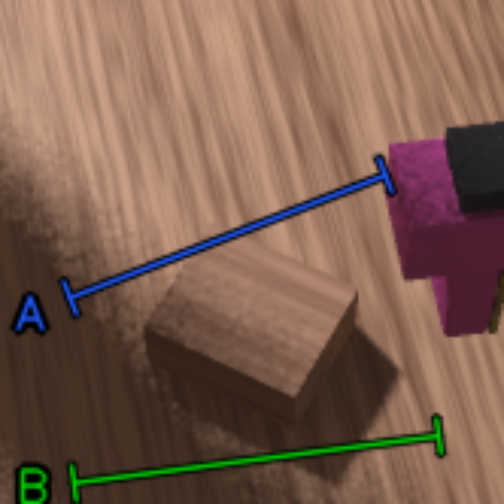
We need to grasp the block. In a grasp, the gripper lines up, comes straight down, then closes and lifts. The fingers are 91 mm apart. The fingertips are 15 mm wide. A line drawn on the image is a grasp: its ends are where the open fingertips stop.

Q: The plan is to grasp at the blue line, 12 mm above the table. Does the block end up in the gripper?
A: No.
